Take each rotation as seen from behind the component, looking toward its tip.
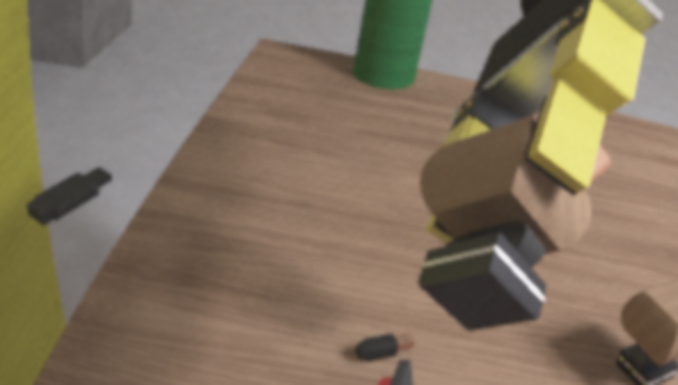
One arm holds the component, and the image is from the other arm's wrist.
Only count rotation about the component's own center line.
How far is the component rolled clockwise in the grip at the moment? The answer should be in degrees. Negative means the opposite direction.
-19

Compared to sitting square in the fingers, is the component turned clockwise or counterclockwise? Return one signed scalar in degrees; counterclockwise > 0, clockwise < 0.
+19
